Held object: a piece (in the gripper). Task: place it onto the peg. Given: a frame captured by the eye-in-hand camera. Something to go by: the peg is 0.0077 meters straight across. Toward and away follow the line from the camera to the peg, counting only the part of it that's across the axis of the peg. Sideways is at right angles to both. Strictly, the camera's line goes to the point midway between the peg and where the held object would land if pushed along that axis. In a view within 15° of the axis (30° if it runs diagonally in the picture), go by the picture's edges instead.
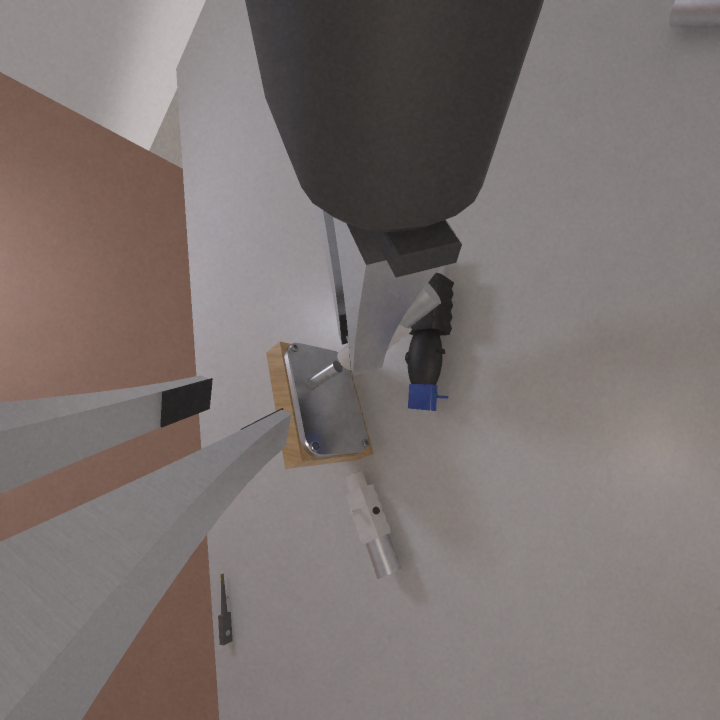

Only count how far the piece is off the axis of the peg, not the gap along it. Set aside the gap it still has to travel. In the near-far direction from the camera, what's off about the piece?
It's too near the camera.

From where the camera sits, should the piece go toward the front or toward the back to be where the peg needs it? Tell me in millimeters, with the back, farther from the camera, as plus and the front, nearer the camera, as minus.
+2.2 mm

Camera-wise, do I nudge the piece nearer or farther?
farther

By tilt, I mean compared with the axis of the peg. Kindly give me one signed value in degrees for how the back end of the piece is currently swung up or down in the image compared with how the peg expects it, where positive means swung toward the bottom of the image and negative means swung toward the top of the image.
-6°

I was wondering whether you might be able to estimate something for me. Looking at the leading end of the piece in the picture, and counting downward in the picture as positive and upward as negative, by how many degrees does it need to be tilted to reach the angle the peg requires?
-6°

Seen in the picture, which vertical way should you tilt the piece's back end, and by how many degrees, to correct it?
Down, 6°

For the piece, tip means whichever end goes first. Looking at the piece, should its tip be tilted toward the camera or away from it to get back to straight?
away

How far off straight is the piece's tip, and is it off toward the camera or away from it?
4°, toward the camera
